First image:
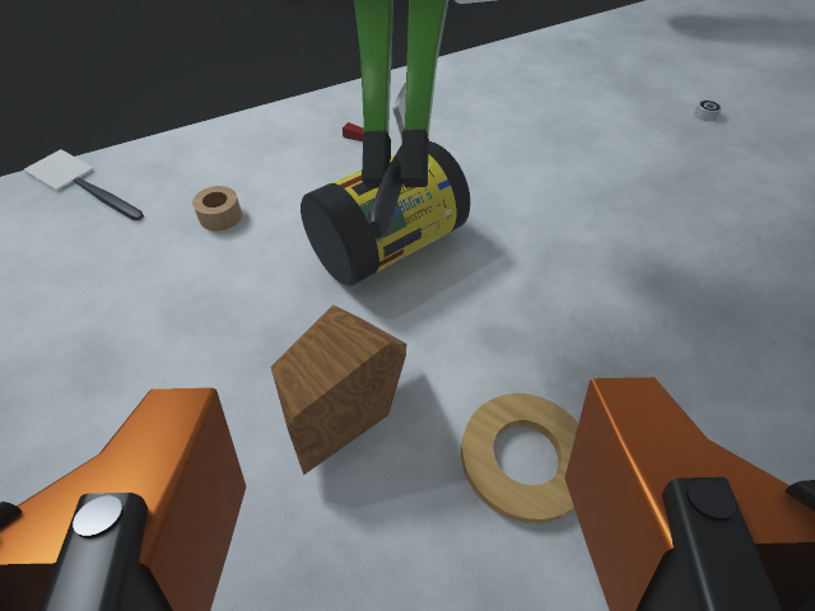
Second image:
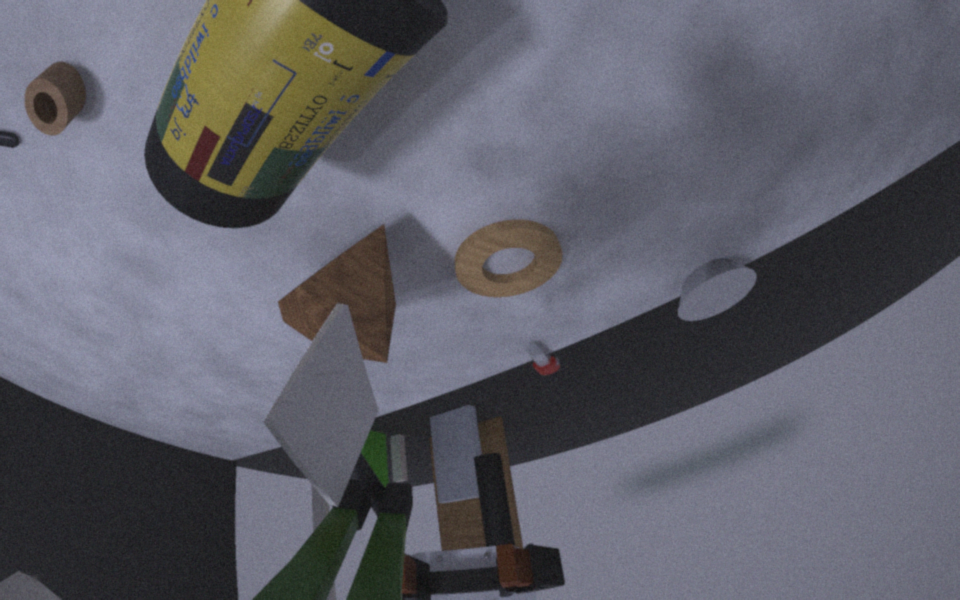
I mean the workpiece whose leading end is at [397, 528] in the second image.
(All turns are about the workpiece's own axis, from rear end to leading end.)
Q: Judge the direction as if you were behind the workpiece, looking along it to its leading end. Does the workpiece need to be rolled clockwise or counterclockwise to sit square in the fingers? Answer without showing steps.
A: counterclockwise
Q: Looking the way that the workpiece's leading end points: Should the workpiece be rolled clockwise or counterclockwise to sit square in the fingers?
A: counterclockwise
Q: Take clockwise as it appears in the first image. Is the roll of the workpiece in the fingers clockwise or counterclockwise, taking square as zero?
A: counterclockwise
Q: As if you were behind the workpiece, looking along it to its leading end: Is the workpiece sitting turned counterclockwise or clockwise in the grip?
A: clockwise
